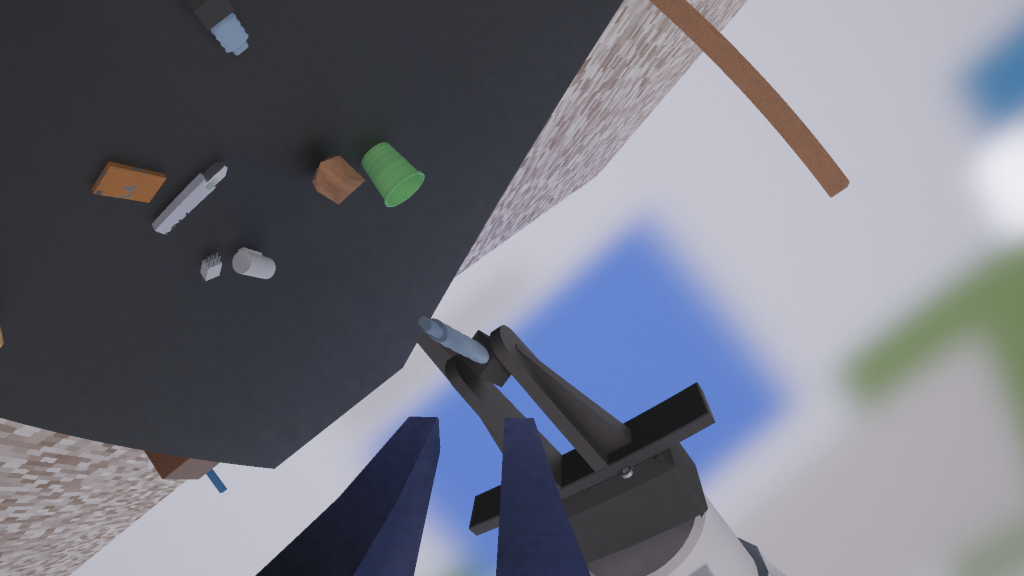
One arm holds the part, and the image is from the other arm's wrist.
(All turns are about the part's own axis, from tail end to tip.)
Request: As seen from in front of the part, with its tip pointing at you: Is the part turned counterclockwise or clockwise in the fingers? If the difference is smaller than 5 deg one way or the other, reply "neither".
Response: Counterclockwise
